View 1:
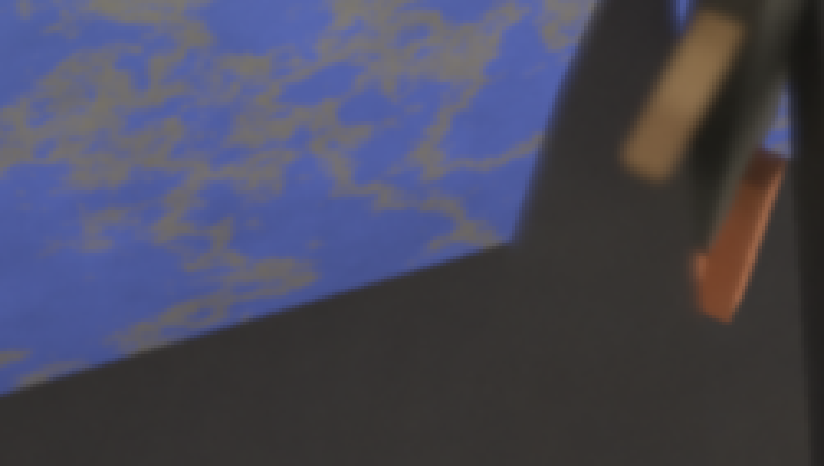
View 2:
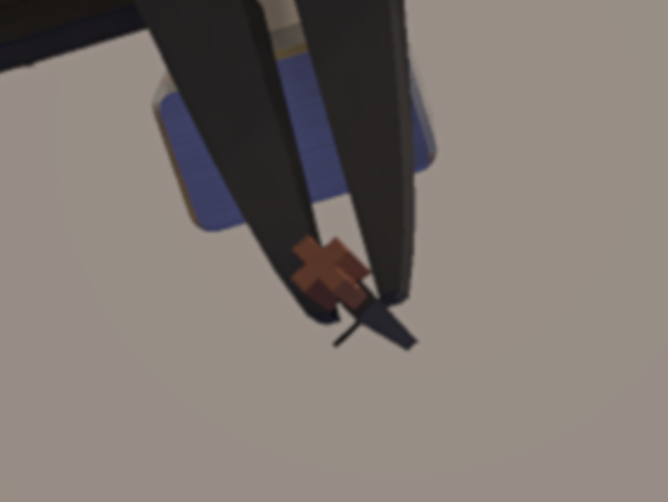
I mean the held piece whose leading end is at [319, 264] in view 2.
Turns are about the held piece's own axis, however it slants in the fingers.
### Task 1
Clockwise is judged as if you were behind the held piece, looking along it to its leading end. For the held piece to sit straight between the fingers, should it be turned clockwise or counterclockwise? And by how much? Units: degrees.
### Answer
counterclockwise, 27°
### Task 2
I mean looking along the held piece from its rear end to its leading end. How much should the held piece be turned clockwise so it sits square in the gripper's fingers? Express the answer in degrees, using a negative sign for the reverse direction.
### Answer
-27
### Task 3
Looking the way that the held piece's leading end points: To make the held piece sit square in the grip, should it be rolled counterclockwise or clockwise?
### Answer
counterclockwise
